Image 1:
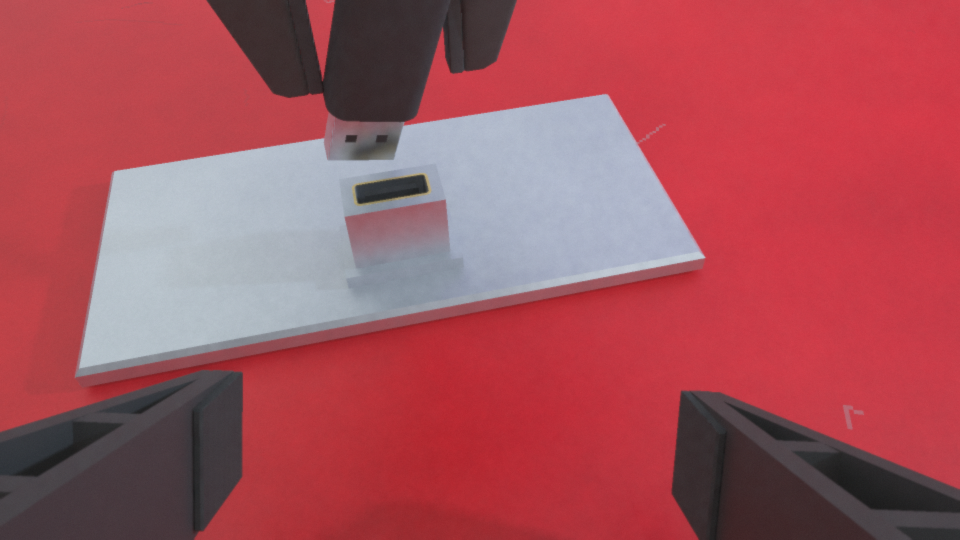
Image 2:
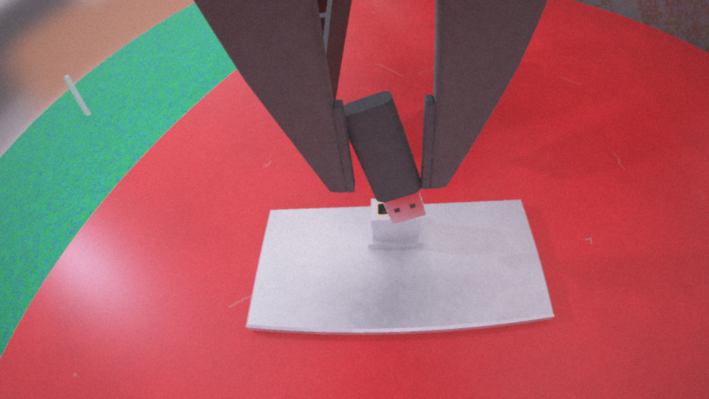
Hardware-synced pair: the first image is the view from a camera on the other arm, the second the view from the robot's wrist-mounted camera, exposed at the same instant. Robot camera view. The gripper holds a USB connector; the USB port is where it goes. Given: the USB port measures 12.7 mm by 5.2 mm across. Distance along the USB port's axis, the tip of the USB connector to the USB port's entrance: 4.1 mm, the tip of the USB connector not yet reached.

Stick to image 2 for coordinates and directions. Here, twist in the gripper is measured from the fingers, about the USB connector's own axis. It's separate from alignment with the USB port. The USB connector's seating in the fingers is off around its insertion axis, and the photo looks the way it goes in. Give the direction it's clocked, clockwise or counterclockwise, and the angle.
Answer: counterclockwise, 2°
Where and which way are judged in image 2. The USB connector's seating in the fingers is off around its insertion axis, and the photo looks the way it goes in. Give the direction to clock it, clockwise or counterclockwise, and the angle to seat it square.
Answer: clockwise, 2°
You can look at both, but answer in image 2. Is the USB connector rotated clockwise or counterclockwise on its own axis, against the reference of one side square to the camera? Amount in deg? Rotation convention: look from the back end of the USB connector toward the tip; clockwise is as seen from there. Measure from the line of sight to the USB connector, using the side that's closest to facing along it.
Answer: Clockwise, 7 degrees
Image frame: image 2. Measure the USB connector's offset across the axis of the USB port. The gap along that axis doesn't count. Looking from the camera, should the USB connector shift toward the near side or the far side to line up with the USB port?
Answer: Far side
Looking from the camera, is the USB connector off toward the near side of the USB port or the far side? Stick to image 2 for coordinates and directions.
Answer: Near side
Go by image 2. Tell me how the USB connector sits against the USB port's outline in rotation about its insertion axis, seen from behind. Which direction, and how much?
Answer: Counterclockwise, 4 degrees
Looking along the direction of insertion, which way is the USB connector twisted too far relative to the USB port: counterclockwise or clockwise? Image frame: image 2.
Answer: counterclockwise
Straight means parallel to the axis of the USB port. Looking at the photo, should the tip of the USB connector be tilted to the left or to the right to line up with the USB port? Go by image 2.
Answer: To the left.
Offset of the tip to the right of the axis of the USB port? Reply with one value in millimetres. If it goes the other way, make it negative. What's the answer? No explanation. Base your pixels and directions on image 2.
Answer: 5
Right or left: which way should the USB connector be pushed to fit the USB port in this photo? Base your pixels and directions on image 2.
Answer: It should be pushed to the left.
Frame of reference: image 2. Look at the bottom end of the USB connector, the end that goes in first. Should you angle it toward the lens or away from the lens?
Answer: away
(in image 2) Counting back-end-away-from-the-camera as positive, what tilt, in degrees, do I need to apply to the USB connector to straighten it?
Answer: -10 degrees
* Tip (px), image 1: (359, 151)
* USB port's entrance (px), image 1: (391, 189)
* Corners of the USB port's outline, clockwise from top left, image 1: (354, 185), (424, 174), (429, 192), (357, 204)
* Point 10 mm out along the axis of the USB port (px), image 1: (384, 143)
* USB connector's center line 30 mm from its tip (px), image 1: (389, 11)
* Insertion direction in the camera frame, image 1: [0.03, 0.68, 0.73]
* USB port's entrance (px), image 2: (395, 208)
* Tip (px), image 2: (408, 215)
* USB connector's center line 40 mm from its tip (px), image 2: (368, 113)
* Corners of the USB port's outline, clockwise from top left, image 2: (377, 203), (411, 202), (413, 213), (377, 214)
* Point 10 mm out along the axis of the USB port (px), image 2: (394, 190)
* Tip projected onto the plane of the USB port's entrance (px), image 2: (408, 222)
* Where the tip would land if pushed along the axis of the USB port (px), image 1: (362, 169)
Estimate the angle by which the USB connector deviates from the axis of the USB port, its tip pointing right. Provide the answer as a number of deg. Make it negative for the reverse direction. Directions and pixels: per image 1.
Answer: -16
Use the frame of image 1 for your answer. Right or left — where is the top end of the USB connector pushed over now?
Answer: It is pushed over to the right.
